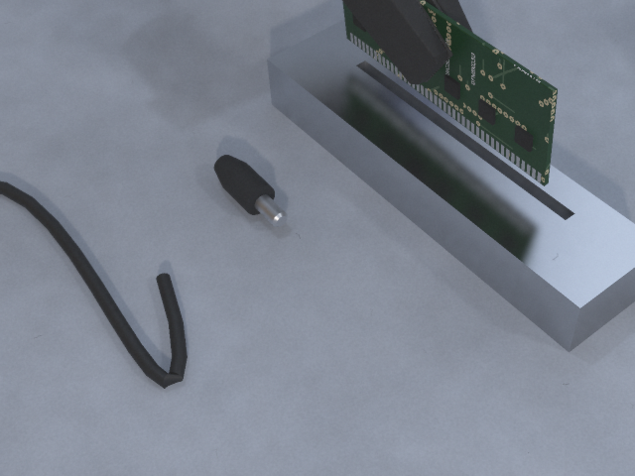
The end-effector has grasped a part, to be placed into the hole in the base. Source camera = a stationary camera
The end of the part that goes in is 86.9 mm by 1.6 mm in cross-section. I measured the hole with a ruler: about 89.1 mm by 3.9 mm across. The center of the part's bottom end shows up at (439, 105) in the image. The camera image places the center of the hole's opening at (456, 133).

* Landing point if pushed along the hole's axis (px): (437, 125)
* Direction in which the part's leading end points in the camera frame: [0.11, 0.64, 0.76]

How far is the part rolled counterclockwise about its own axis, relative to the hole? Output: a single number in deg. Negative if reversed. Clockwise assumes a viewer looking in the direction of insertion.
-2

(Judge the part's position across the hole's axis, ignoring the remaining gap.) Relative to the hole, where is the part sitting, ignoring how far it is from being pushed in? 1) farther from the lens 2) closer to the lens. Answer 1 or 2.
1

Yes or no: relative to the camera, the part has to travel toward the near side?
Yes

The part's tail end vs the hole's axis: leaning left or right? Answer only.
Left
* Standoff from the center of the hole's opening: 7.9 mm
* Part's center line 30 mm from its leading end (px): (437, 23)
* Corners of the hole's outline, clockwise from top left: (355, 65), (365, 60), (575, 213), (565, 220)

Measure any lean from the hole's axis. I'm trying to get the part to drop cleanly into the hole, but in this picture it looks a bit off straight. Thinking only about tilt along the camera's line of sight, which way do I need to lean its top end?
Away from the camera

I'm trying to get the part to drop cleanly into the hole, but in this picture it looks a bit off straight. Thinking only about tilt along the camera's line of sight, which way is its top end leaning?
Toward the camera

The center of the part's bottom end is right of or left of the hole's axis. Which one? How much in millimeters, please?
Left, 5.7 mm

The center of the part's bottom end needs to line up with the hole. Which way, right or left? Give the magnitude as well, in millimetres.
Right, 5.7 mm
